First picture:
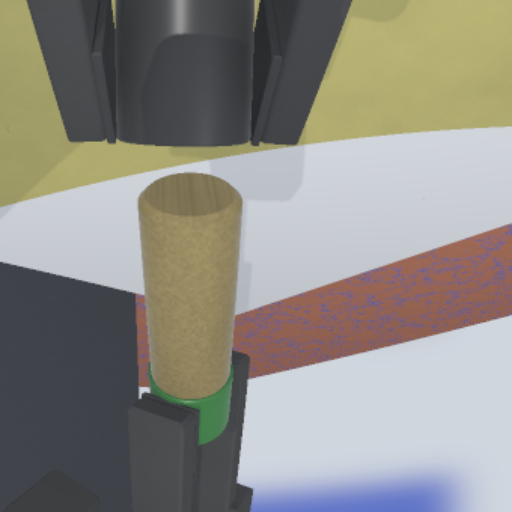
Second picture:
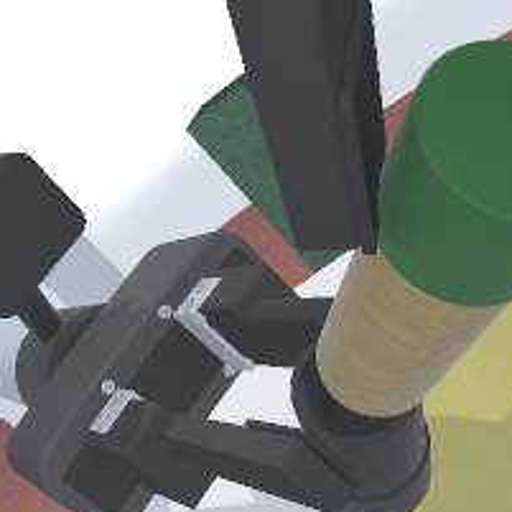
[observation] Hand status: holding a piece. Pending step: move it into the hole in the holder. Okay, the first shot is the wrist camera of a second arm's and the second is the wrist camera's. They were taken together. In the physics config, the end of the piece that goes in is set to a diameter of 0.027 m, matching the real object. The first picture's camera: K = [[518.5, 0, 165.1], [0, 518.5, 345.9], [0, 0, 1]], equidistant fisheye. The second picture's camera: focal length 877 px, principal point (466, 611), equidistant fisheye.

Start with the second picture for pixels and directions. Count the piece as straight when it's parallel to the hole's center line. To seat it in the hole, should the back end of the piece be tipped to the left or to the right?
left
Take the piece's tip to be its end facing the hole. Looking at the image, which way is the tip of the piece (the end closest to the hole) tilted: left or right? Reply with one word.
left
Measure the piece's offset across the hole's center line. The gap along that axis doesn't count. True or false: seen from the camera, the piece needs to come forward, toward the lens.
False
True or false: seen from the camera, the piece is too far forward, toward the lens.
True
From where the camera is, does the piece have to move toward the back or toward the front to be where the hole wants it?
back
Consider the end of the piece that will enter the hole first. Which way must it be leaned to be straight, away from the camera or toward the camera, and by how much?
Toward the camera, 10°
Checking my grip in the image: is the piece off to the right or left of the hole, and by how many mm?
Right, 6 mm
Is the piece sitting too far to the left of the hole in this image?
No
